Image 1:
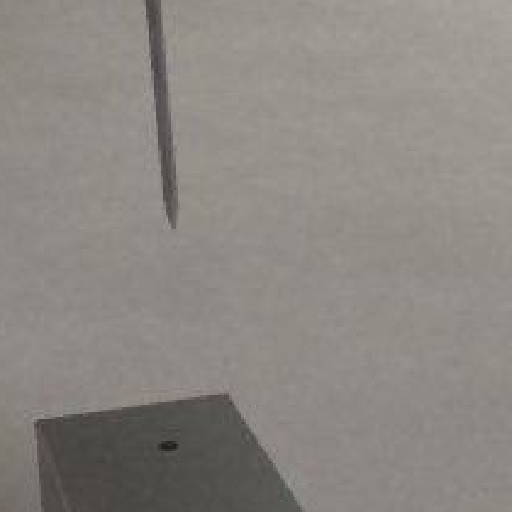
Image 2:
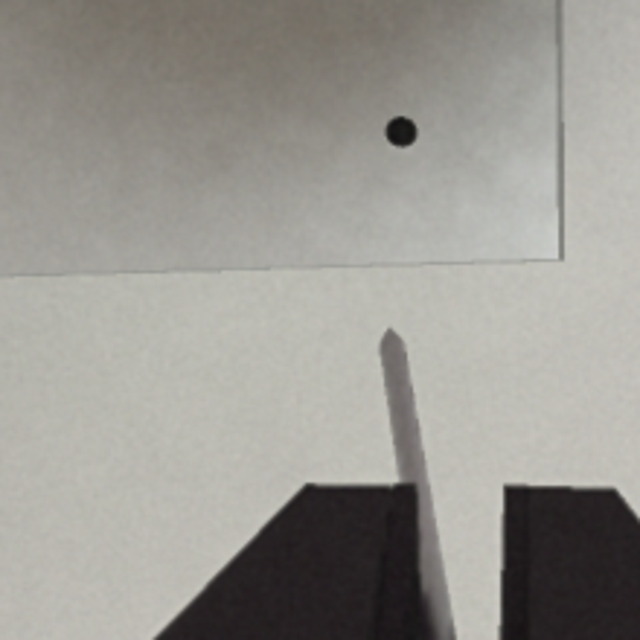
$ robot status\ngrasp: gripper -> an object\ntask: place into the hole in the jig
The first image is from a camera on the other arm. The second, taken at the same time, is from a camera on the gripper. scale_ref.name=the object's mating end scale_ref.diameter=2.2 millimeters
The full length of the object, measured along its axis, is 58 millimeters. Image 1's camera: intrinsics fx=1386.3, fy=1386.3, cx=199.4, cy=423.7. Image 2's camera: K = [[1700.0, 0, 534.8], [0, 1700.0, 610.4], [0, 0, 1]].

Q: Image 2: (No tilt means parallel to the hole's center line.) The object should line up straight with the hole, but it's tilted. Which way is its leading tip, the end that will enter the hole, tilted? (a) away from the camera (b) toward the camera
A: a
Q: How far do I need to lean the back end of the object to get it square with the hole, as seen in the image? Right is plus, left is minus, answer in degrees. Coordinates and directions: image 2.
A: -6°
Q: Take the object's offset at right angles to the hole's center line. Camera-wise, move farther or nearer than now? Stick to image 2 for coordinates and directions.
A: Nearer
